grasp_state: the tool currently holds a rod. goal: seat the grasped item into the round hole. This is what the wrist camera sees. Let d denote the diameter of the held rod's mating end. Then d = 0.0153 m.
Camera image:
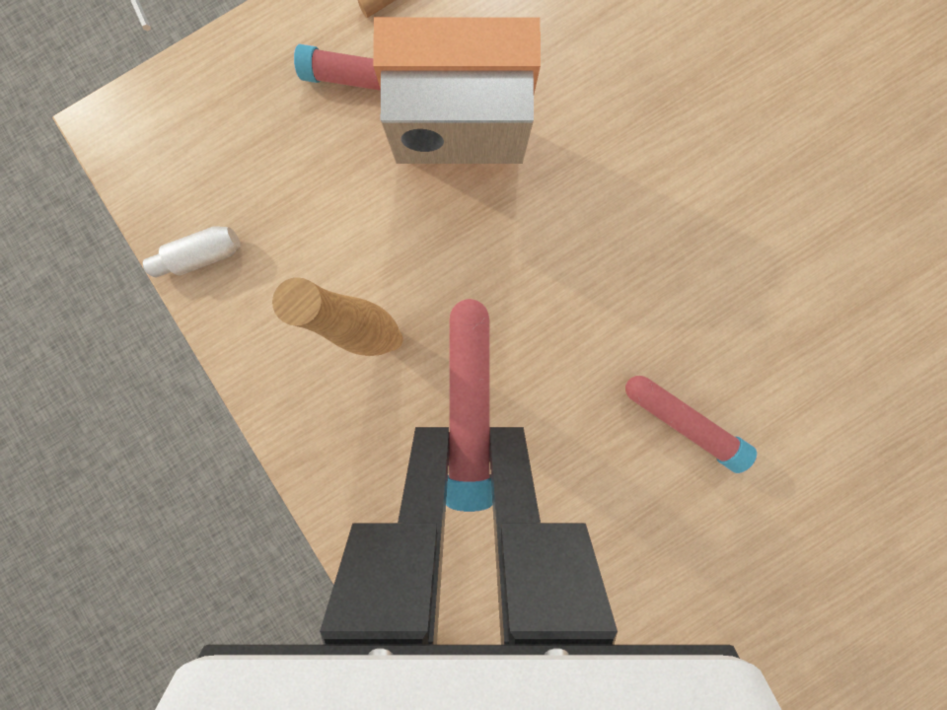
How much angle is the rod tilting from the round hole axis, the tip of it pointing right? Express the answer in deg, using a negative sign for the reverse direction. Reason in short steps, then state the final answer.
Tip at (469, 299)
50 mm back along its center line: (469, 431)
If it were straight, that would be at (469, 431)
The difference has a component of 0.0 px right
At about 2.66 px/mm, that's 0.0 / 2.66 = 0.0 mm
Its rear end leans asin(0.0 / 50) = 0° that way
Answer: 0
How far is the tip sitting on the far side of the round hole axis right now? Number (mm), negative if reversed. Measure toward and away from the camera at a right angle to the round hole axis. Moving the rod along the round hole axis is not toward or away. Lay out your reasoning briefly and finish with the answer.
Tip at (469, 299), round hole at (422, 140)
Gap along the axis ≈ 76.8 mm
Pushed straight in, it lands at (469, 105)
Its miss has a component of 37.4 px toward the camera
Scale that way ≈ 1.37 px/mm
Offset = 37.4 / 1.37 = 27.3 mm
Answer: -27.3
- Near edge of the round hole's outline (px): (421, 128)
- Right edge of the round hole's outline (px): (443, 141)
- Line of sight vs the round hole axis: 61°
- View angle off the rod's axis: 80°
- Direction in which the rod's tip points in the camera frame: [0.00, -1.00, 0.05]
